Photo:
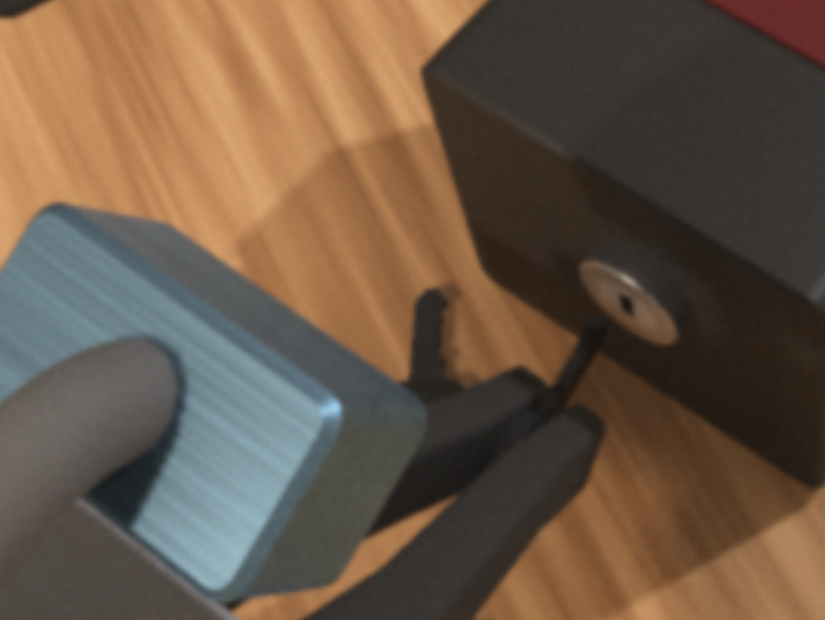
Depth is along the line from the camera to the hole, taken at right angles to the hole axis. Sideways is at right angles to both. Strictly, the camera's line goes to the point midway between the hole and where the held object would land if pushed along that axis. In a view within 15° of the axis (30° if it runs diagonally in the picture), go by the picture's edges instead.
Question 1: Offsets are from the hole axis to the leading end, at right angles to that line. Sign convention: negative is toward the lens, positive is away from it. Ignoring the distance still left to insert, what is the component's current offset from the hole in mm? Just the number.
6.5

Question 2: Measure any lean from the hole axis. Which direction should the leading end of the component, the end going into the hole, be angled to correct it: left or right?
right

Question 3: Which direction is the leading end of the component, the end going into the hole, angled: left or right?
left

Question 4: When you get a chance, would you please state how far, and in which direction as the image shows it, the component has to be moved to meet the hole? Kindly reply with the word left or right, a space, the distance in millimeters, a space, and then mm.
right 1.8 mm

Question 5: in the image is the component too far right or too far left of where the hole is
too far left
